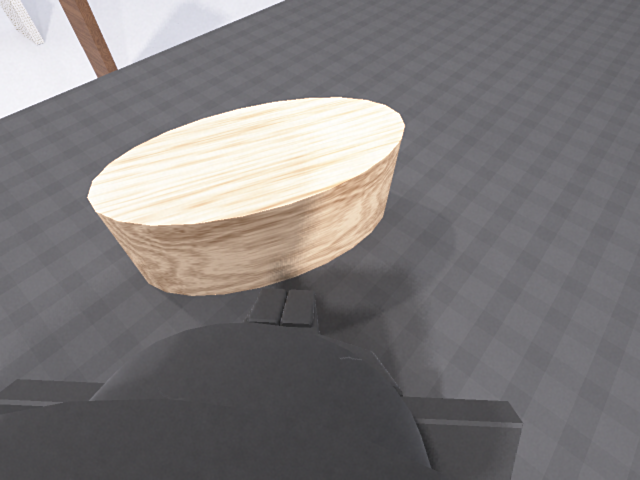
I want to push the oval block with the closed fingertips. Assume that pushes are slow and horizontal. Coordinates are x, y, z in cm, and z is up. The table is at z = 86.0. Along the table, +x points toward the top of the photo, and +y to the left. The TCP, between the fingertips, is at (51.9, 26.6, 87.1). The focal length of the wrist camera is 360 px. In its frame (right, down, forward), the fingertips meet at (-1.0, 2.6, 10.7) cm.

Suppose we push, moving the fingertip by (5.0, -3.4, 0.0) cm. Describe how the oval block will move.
It slides, and turns counterclockwise by about 15° (seen from above).

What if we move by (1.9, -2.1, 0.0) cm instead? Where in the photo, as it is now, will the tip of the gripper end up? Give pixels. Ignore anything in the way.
(353, 271)
